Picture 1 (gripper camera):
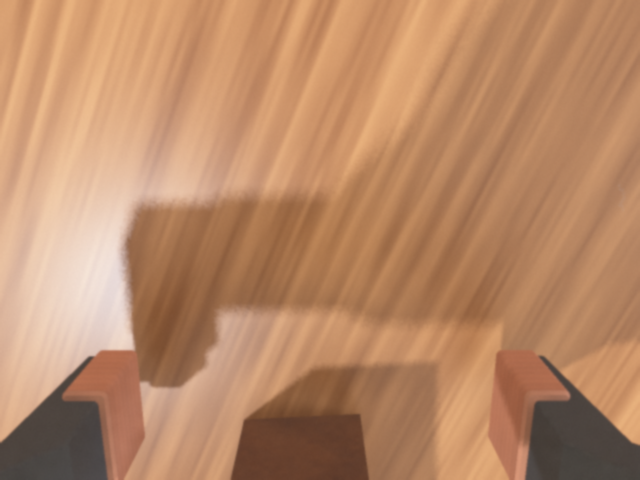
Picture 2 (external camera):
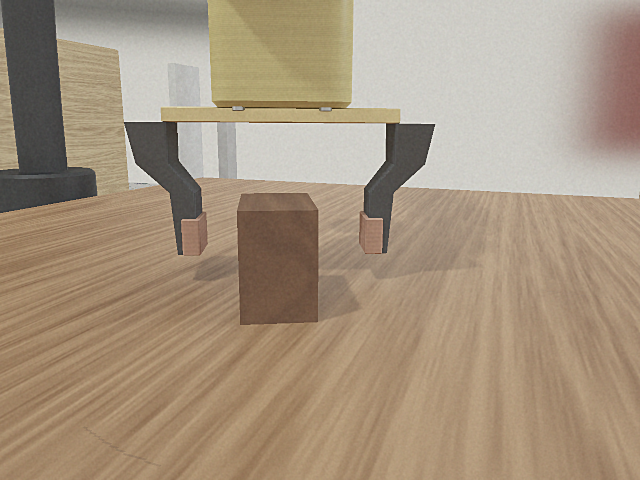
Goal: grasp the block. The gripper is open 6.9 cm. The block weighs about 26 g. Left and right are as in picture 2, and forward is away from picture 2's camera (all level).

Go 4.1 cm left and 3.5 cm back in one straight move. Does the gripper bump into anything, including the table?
Yes.
